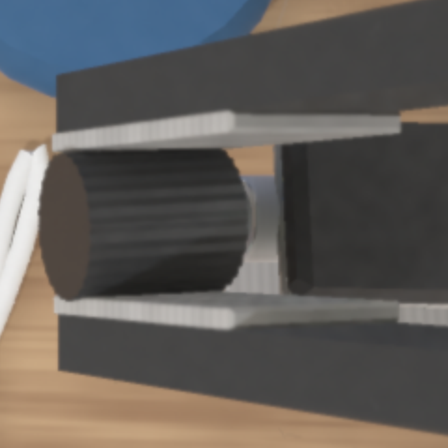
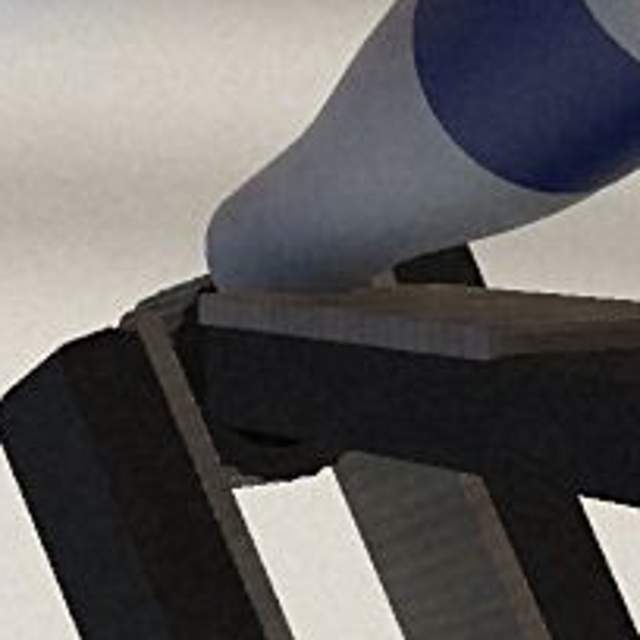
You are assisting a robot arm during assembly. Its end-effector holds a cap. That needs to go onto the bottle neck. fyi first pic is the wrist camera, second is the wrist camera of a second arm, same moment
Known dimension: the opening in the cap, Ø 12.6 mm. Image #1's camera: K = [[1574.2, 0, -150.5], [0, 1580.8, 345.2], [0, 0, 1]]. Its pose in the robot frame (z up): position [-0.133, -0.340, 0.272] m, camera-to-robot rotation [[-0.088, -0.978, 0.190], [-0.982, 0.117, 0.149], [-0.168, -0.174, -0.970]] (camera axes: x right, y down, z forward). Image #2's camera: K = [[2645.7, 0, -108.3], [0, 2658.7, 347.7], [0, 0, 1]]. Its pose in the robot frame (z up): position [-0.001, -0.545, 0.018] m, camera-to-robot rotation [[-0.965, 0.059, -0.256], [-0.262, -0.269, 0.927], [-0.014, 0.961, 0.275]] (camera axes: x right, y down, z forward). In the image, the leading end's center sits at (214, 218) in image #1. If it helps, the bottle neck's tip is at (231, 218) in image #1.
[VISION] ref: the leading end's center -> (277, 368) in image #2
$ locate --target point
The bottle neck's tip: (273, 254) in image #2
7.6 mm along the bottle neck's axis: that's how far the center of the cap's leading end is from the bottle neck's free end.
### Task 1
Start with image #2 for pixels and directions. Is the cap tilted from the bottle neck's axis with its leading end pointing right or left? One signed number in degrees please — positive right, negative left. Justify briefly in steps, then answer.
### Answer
Leading end at (277, 368)
10 mm back along its center line: (233, 379)
If it were straight, that would be at (232, 396)
The difference has a component of 1.1 px right
At about 11.3 px/mm, that's 1.1 / 11.3 = 0.1 mm
Its tail end leans asin(0.1 / 10) = 1° that way, so its leading end points left
=> -1

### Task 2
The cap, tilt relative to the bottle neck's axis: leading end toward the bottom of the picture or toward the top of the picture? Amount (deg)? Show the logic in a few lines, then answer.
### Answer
Leading end at (277, 368)
10 mm back along its center line: (233, 379)
If it were straight, that would be at (232, 396)
The difference has a component of 16.9 px toward the top of the picture
At about 11.72 px/mm, that's 16.9 / 11.72 = 1.4 mm
Its tail end leans asin(1.4 / 10) = 8° that way, so its leading end points toward the bottom of the picture
=> down, 8 deg

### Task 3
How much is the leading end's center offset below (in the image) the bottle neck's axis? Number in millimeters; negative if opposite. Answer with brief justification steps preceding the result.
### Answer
Leading end at (277, 368), bottle neck at (273, 254)
Gap along the axis ≈ 7.6 mm
Pushed straight on, it lands at (314, 346)
Its miss has a component of 89.2 px toward the bottom of the picture
Scale that way ≈ 12.55 px/mm
Offset = 89.2 / 12.55 = 7.1 mm
=> 7.1
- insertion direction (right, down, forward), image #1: [0.94, -0.02, 0.35]
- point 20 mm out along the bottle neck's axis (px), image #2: (185, 318)
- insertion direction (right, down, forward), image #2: [0.24, -0.24, -0.94]
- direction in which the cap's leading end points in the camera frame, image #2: [0.22, -0.09, -0.97]
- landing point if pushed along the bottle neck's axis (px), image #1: (266, 219)

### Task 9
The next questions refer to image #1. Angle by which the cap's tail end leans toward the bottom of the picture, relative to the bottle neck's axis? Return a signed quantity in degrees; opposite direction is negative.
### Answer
4

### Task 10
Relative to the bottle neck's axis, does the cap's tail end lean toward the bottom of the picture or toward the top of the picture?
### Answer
down

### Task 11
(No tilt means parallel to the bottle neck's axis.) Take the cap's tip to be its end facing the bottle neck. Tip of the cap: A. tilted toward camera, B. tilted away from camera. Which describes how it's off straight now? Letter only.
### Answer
A

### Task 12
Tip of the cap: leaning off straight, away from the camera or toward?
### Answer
Toward
